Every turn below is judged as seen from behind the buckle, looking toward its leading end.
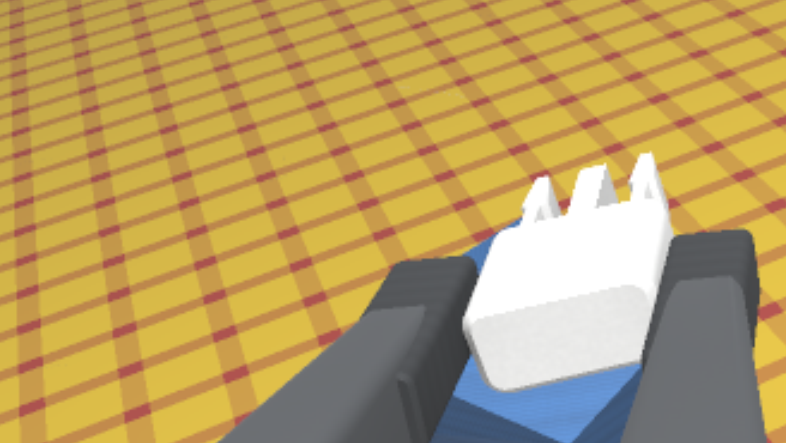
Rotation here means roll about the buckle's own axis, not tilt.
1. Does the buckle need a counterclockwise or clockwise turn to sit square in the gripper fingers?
Clockwise

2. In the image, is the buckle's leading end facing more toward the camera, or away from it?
Away

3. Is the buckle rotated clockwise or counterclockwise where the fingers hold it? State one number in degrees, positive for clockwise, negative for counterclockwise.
-7
